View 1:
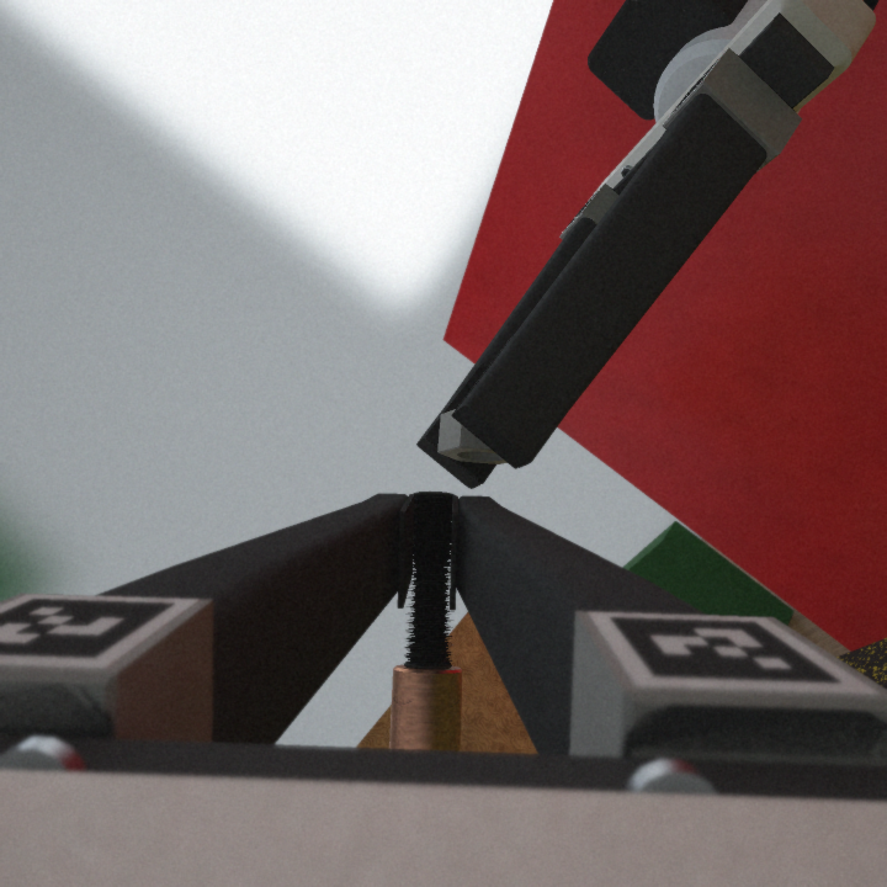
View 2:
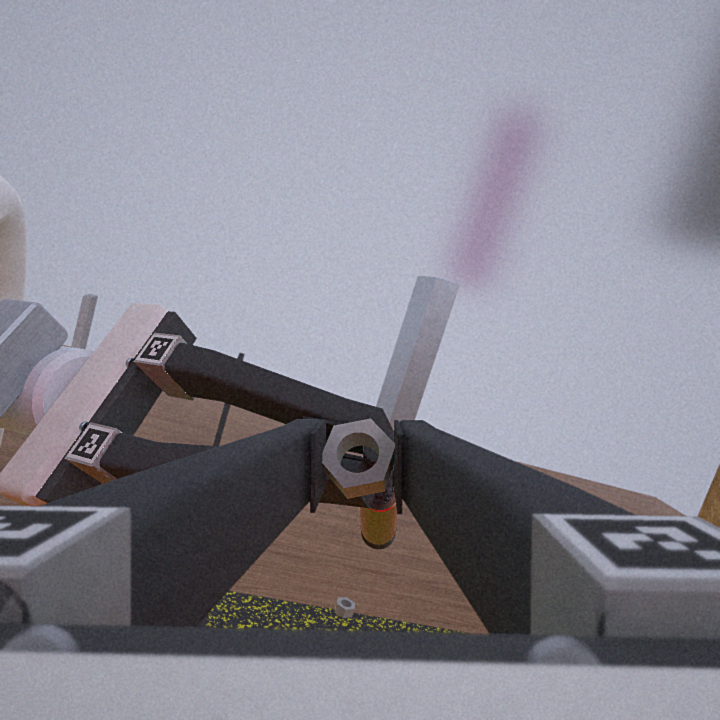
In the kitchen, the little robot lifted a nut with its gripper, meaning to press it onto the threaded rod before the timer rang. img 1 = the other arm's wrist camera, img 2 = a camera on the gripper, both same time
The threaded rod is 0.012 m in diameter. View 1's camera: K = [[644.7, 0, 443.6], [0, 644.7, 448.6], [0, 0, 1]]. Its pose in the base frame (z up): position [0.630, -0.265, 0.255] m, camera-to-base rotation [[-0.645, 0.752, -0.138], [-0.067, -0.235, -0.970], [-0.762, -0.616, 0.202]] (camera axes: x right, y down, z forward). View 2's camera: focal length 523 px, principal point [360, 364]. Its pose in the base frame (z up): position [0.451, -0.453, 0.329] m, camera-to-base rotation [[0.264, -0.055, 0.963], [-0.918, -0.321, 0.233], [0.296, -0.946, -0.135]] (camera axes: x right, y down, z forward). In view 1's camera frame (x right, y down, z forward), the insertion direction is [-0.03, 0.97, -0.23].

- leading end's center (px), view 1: [480, 456]
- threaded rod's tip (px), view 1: [433, 494]
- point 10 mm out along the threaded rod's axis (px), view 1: [435, 456]
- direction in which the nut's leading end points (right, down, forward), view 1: [-0.08, 0.98, -0.19]
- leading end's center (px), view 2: [360, 464]
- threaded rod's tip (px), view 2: [380, 446]
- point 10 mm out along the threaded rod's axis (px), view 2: [380, 433]
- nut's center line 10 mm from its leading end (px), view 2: [357, 452]
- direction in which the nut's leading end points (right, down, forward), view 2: [0.08, 0.51, 0.85]
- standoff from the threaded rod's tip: 10 mm
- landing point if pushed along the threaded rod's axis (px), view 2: [361, 476]
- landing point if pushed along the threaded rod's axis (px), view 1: [480, 494]
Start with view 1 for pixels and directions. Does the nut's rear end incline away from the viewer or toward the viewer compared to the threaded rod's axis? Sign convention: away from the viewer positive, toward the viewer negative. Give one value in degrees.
-2
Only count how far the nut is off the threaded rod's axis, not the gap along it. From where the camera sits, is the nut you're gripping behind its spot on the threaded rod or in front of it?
In front
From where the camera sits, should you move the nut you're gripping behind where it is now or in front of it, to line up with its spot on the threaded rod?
Behind
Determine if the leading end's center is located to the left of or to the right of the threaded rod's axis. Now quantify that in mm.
right, 12 mm
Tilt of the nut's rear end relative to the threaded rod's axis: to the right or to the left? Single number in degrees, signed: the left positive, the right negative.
-3
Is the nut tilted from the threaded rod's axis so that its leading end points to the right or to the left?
left
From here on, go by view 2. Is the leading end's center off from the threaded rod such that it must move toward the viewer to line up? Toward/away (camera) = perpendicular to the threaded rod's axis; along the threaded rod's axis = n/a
no
